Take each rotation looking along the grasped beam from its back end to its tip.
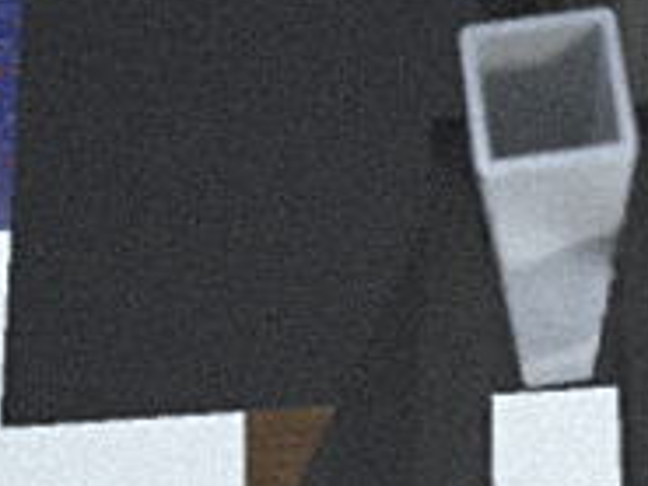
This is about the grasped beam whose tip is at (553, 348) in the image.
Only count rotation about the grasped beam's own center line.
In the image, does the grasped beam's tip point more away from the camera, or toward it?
Away
